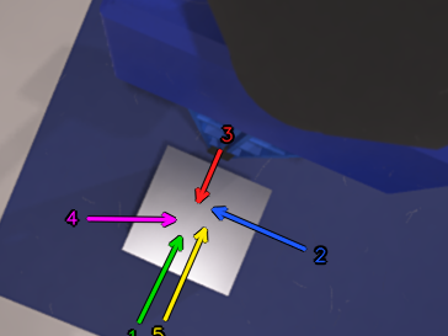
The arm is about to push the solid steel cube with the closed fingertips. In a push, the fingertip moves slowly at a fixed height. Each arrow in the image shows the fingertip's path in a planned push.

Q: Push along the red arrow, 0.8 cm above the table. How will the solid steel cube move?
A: It slides along with almost no turn.
